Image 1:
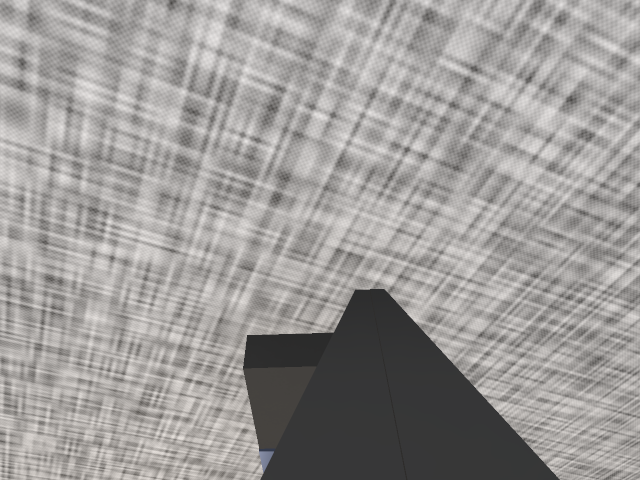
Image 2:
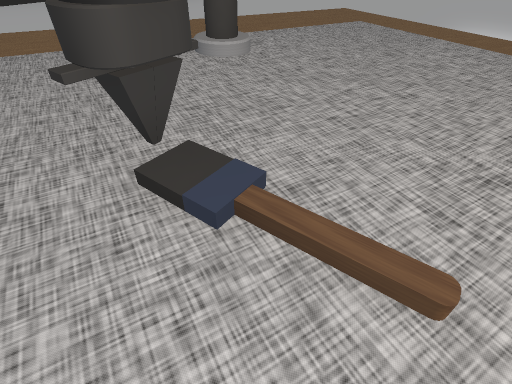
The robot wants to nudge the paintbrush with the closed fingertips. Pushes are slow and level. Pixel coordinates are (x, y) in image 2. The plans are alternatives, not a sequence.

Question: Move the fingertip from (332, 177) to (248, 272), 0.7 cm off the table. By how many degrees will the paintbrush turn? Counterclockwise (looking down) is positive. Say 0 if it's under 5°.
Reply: -36

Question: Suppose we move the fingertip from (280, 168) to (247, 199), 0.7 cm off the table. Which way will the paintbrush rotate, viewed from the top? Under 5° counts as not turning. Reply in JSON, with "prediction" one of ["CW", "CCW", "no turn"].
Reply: {"prediction": "no turn"}

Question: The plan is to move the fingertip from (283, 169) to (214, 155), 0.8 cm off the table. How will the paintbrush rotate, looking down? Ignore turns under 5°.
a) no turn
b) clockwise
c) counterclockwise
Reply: a

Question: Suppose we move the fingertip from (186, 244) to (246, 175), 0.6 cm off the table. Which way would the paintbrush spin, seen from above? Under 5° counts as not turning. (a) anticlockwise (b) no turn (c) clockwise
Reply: c

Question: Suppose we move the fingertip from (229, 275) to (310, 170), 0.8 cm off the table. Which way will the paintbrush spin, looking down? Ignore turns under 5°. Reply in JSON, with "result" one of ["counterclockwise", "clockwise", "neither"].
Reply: {"result": "counterclockwise"}

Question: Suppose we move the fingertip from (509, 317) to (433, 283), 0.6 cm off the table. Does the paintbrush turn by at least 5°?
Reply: No

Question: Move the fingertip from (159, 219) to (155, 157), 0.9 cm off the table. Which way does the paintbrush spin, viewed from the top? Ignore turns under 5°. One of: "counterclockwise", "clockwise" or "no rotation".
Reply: clockwise

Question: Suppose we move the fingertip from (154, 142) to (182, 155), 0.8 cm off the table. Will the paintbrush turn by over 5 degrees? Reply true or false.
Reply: false

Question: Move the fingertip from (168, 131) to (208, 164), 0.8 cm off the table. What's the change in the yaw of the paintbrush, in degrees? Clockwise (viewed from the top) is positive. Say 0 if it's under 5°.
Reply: 0
